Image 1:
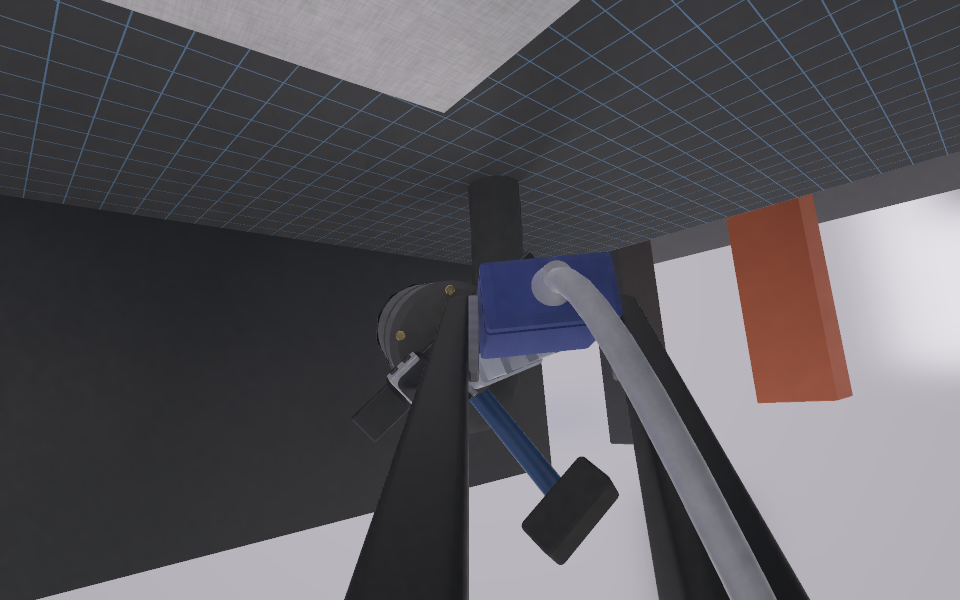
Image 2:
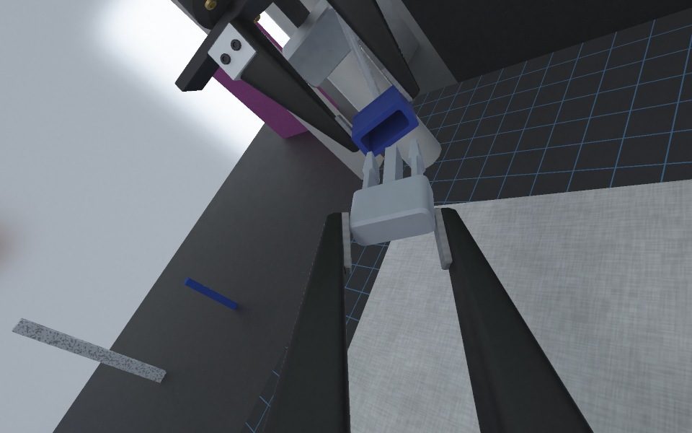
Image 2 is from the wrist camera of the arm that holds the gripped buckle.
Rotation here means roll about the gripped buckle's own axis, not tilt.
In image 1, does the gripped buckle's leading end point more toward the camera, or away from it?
Toward
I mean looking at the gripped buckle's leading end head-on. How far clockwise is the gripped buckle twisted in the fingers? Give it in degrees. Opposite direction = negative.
22
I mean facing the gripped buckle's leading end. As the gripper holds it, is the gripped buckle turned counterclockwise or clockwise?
Clockwise
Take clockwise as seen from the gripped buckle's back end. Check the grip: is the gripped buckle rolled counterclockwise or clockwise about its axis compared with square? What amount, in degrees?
Counterclockwise, 22 degrees
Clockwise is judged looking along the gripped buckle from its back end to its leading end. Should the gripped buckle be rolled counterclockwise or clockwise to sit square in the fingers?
Clockwise
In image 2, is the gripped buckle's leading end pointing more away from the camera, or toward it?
Away
